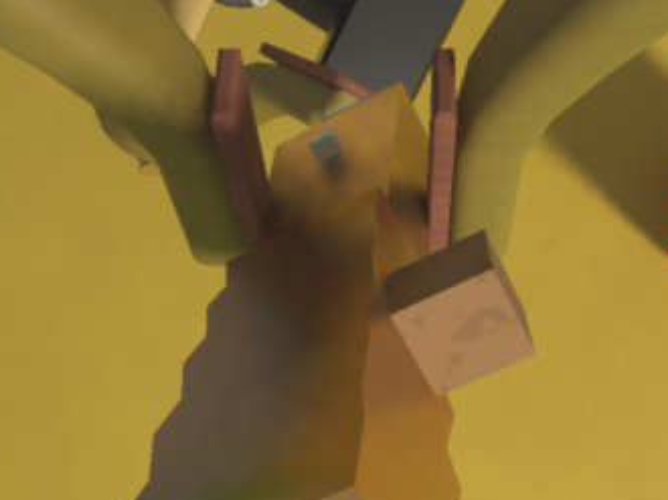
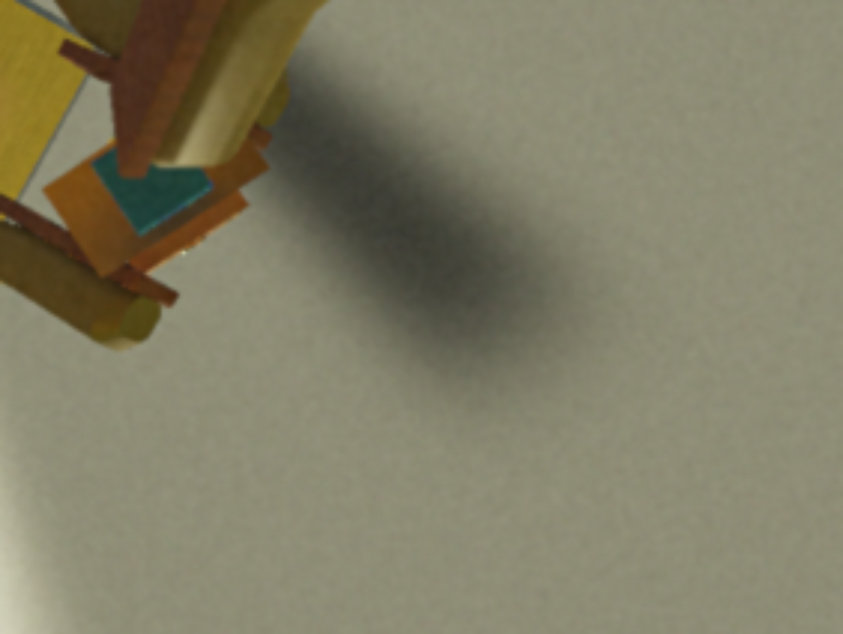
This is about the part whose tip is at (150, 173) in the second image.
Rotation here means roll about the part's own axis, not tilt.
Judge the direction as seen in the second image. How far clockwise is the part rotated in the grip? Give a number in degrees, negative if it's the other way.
27

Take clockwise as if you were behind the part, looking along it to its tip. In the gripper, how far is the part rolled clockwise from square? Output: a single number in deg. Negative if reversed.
-27

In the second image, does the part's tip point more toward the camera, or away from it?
toward

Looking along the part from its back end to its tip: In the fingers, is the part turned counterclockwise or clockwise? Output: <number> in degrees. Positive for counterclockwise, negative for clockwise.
27
